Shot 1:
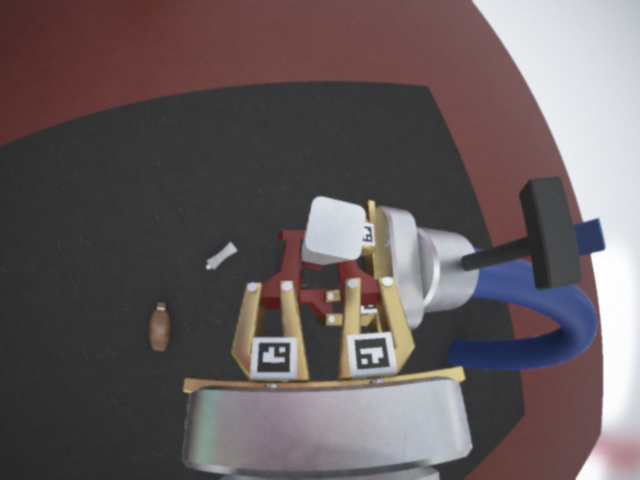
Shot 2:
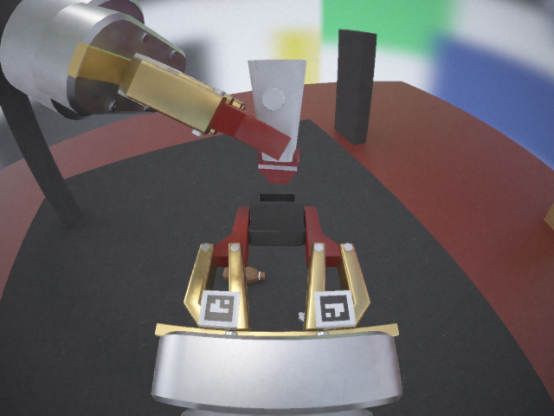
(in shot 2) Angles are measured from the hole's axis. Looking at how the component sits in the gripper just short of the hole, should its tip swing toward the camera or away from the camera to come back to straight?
Its tip should swing 8° toward the camera.
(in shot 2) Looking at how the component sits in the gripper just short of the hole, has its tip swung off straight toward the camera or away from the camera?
Its tip has swung 8° away from the camera.
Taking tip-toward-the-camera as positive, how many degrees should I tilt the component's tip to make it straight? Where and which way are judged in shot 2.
8 degrees
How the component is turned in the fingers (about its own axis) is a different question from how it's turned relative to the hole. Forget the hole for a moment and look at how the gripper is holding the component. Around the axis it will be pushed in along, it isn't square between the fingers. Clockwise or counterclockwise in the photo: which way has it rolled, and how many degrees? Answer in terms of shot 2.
clockwise, 12 degrees
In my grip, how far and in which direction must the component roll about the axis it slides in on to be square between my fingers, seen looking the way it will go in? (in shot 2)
12° counterclockwise
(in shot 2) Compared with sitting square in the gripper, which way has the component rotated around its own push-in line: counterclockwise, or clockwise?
It has rotated clockwise, by 12 degrees.
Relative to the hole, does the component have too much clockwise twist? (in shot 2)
Yes.
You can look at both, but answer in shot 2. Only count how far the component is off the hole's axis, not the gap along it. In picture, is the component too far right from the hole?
Yes
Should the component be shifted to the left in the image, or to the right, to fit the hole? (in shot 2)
It should be shifted to the left.
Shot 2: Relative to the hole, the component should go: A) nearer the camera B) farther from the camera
B
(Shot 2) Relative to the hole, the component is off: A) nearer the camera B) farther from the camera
A
